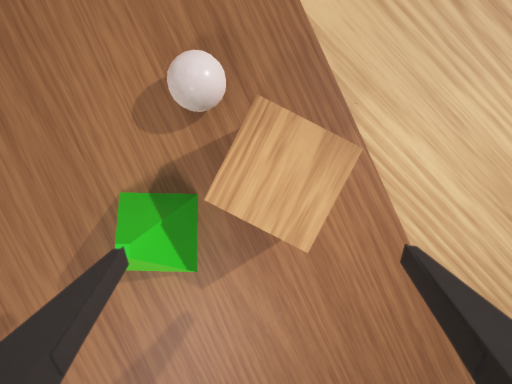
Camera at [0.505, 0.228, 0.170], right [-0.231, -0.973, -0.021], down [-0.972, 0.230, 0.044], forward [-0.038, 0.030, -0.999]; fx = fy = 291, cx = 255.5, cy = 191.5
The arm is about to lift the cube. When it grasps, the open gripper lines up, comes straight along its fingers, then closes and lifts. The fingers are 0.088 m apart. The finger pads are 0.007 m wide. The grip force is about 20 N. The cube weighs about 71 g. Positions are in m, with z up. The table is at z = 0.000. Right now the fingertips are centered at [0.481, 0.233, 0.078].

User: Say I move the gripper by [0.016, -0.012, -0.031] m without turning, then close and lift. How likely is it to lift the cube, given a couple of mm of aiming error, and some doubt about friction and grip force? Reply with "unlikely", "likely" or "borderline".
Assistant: borderline

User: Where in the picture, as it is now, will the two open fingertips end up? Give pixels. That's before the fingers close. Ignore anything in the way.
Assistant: [178, 194] and [386, 191]

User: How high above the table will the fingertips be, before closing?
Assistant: 0.047 m
